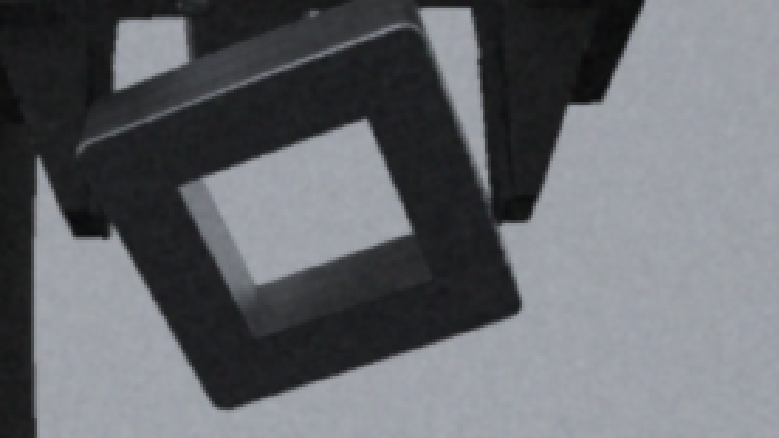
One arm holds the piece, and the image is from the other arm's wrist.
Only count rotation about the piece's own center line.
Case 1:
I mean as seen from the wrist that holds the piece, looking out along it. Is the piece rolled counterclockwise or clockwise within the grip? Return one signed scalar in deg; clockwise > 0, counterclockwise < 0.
20

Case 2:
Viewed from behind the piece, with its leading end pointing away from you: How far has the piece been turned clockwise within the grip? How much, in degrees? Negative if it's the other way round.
20

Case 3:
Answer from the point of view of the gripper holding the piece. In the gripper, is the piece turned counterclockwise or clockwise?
clockwise

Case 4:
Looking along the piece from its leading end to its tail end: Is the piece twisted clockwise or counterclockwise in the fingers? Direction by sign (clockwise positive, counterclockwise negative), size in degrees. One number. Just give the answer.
-20
